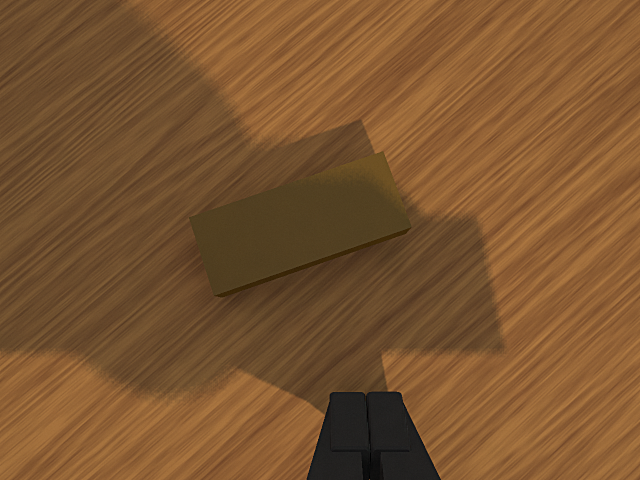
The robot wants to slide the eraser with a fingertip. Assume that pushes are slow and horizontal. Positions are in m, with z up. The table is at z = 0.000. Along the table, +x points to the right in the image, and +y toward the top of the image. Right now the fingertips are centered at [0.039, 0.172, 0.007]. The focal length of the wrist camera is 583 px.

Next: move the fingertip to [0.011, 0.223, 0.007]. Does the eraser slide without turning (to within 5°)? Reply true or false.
false

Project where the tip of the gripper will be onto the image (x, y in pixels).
[255, 212]

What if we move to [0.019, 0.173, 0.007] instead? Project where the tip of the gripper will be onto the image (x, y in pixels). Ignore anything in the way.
[287, 406]
